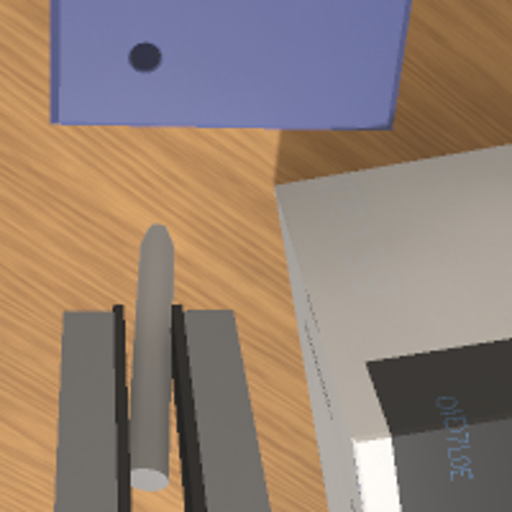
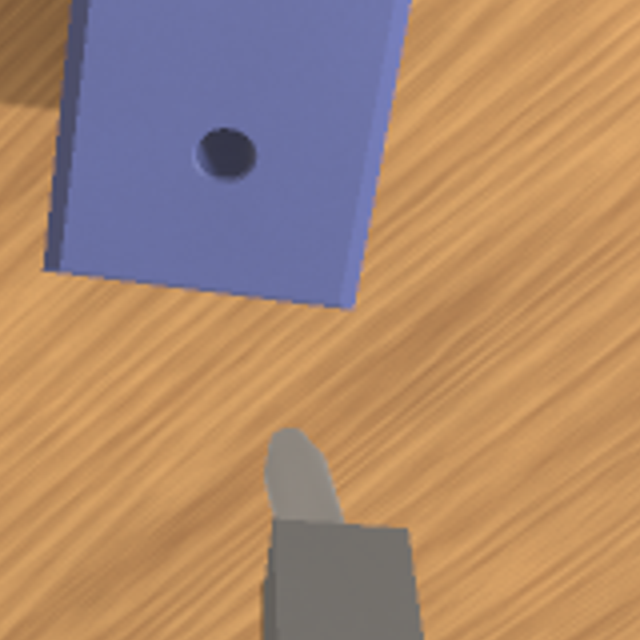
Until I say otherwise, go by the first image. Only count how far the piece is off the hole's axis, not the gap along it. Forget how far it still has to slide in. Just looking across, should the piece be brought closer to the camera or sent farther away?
closer
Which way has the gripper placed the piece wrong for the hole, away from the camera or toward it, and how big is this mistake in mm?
Away from the camera, 6.3 mm.
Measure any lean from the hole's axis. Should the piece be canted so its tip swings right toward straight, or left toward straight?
Left
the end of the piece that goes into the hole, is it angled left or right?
right
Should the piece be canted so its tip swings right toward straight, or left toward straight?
Left
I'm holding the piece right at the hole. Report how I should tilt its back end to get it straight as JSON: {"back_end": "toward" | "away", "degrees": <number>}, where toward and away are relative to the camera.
{"back_end": "toward", "degrees": 13}
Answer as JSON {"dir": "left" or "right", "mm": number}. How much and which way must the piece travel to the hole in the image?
{"dir": "right", "mm": 0.9}
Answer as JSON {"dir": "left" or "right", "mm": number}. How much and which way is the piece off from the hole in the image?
{"dir": "left", "mm": 0.9}
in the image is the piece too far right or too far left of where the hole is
too far left
